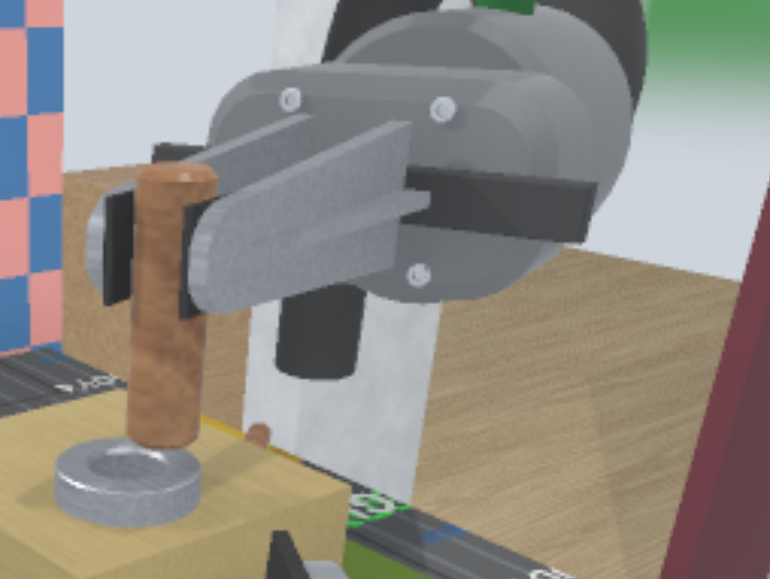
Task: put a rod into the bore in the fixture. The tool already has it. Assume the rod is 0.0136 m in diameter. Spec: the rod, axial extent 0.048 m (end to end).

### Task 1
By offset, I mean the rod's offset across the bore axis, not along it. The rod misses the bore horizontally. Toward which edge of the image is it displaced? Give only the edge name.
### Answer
right
